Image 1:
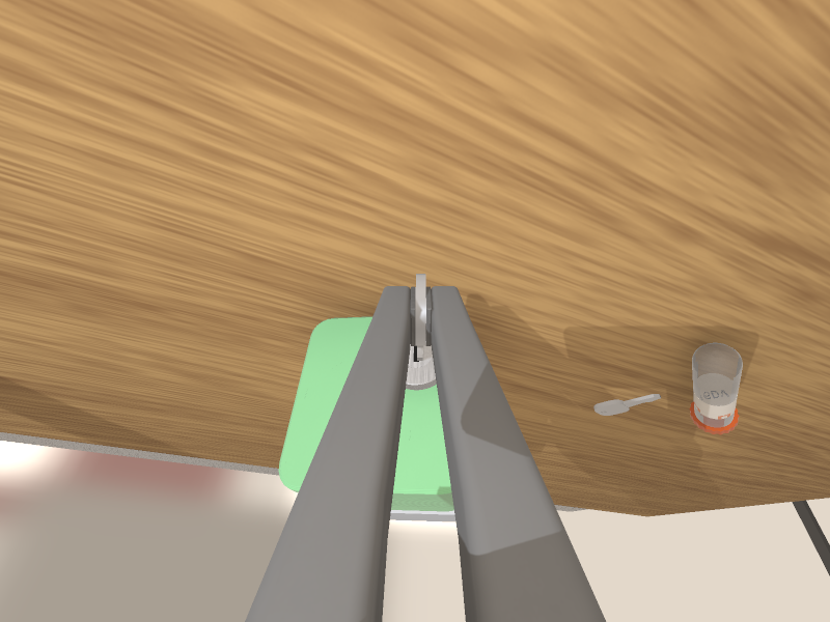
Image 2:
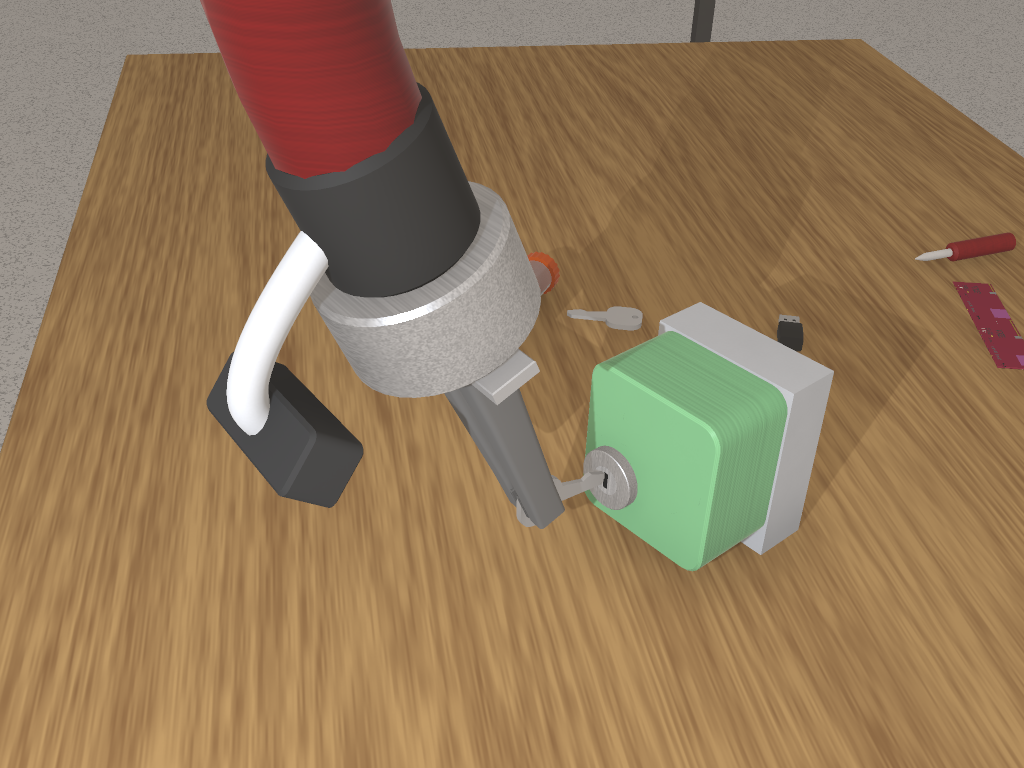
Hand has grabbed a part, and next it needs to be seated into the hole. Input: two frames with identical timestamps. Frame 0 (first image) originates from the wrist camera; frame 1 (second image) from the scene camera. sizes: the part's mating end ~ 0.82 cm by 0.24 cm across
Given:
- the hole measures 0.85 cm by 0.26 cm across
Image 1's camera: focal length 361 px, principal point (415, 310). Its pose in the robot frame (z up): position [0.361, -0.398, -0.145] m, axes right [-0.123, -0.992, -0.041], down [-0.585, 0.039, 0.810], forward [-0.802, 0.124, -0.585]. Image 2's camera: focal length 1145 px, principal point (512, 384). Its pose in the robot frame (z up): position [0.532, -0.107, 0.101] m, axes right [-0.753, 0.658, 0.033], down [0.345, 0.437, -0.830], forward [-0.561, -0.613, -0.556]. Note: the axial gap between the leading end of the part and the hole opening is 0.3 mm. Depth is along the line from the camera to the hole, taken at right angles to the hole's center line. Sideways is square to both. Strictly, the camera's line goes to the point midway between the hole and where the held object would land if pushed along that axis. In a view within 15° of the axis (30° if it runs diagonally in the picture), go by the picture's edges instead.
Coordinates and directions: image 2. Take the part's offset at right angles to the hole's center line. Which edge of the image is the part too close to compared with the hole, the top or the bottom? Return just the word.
top
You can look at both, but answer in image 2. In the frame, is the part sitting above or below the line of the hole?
Above
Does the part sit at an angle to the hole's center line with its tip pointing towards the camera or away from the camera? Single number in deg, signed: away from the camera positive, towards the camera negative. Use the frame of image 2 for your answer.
-4
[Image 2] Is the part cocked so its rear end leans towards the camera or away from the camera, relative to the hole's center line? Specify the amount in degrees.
away, 4°
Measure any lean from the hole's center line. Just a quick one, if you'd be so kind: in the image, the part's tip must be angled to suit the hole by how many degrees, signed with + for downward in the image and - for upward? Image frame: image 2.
-5°
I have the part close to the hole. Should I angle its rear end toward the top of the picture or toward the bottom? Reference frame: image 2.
Bottom
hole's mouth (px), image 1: (416, 353)
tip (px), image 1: (419, 358)
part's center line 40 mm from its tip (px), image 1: (420, 302)
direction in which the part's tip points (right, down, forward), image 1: [0.00, 0.58, 0.81]
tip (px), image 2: (603, 474)
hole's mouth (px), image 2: (605, 480)
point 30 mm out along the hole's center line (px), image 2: (557, 507)
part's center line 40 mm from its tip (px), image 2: (530, 504)
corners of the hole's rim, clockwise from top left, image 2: (604, 471), (608, 474), (606, 489), (602, 486)
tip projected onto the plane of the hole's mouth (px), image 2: (603, 474)
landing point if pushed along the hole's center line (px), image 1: (420, 358)
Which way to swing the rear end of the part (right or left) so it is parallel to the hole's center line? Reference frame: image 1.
left
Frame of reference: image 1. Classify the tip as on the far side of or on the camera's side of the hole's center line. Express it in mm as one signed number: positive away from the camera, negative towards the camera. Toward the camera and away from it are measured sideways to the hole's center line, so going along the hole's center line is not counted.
-3.0
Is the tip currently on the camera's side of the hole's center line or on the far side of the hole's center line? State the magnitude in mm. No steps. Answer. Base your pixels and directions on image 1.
camera's side, 3.0 mm
